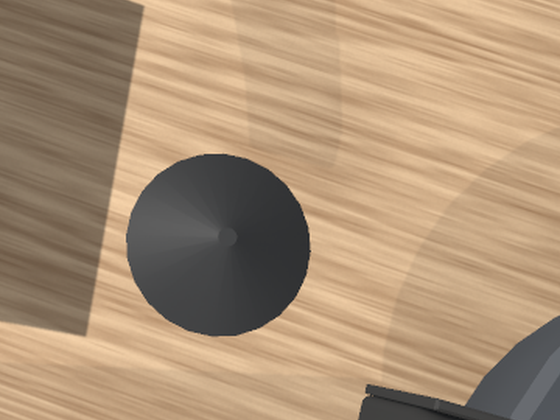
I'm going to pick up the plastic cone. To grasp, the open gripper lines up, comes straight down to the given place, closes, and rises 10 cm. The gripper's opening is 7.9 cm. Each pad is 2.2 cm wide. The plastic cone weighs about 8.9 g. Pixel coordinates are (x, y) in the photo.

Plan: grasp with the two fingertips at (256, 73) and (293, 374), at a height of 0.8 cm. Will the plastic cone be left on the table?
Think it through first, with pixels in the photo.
Way in: clear.
The fingers overlap it by 0.6 cm from their tips.
They meet a corner or a slope.
That's too steep for friction to hold.
Answer: Yes
